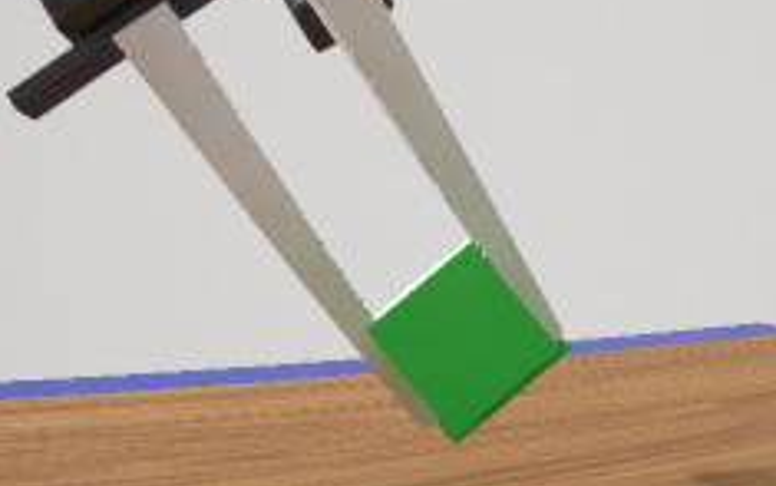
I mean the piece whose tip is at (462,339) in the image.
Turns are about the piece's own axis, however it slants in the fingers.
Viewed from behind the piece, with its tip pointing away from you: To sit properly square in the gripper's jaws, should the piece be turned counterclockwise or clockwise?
Counterclockwise
